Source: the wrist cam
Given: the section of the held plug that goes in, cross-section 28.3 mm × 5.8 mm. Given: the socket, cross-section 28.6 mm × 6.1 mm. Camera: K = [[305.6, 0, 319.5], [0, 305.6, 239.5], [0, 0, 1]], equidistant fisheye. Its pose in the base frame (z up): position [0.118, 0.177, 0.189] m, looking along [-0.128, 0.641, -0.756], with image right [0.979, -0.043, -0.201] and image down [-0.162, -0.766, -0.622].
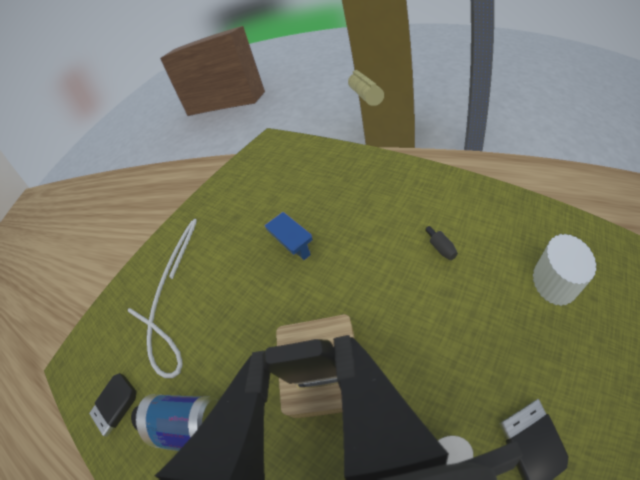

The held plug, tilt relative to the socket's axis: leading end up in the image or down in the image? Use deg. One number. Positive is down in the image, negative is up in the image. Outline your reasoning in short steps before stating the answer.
Leading end at (318, 376)
50 mm back along its center line: (292, 351)
If it were straight, that would be at (292, 346)
The difference has a component of 5.0 px down in the image
At about 2.34 px/mm, that's 5.0 / 2.34 = 2.1 mm
Its rear end leans asin(2.1 / 50) = 2° that way, so its leading end points up in the image
Final answer: -2
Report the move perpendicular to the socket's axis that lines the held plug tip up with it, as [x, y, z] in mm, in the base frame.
[0.1, 0.1, 0.0]
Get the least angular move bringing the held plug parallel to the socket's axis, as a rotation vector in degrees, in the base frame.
[-2, 0, 0]
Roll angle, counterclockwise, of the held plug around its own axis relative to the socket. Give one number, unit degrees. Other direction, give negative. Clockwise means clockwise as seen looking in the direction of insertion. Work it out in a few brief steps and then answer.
Across its leading end, its midline runs from (293, 380) to (344, 371)
Matched to the socket, that would run from (293, 379) to (344, 371)
So it's rolled about 1° counterclockwise
Final answer: +1
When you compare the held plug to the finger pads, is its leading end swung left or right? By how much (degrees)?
0°
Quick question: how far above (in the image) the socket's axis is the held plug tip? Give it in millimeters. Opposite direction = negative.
-0.1
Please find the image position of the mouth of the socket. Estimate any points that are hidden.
(322, 379)
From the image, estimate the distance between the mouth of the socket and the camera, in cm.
18.0 cm
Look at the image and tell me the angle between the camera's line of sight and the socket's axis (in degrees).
17°
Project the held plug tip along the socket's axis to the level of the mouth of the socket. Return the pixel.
(322, 379)
